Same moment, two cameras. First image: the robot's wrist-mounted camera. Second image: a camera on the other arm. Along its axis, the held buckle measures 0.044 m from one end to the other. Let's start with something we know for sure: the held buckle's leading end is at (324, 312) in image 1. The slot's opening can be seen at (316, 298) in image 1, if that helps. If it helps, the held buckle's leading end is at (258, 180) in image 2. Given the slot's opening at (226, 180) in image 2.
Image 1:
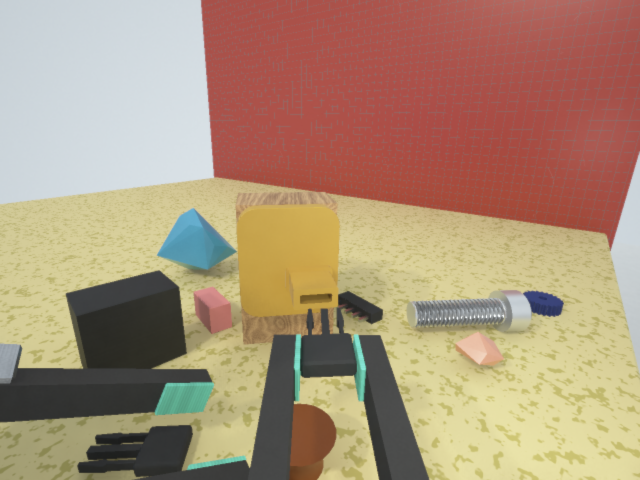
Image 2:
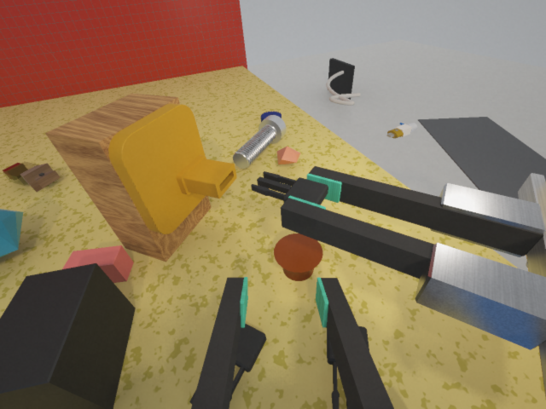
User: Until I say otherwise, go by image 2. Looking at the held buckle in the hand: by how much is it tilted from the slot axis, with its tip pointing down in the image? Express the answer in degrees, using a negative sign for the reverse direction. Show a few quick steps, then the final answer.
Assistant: Tip at (258, 180)
30 mm back along its center line: (300, 193)
If it were straight, that would be at (302, 188)
The difference has a component of 4.9 px down in the image
At about 1.66 px/mm, that's 4.9 / 1.66 = 3.0 mm
Its back end leans asin(3.0 / 30) = 6° that way, so its tip points up in the image
Final answer: -6
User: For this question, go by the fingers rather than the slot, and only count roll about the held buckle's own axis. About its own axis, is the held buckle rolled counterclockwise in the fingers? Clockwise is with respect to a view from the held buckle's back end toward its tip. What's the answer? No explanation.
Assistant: yes
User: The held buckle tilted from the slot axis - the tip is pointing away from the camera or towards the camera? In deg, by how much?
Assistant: 7° away
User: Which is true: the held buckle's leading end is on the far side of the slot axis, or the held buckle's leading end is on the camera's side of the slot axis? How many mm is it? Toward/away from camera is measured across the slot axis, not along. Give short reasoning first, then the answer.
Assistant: Image 2: tip at (258, 180), slot at (226, 180)
Image 1: tip at (324, 312), slot at (316, 298)
Let g be the gap along the axis, d the offset away from image 2's camera, and s the offset downward in image 2
s ≈ -3.9 mm
In image 2 it looks 19.5 mm out along the axis: 0.87 g + 0.49 d + 0.01 s = 19.5
In image 1 it looks 1.5 mm across the axis (right is positive): 0.52 d - 0.86 s = 1.5
Solving: g = 24.5 mm, d = -3.6 mm
Final answer: 3.6 mm to the camera's side
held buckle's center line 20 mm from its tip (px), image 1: (325, 334)
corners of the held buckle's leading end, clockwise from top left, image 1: (308, 308), (340, 307), (340, 315), (308, 316)
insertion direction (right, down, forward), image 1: [-0.17, -0.30, 0.94]
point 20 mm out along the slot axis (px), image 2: (253, 185)
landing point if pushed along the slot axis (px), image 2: (225, 174)
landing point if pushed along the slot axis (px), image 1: (315, 290)
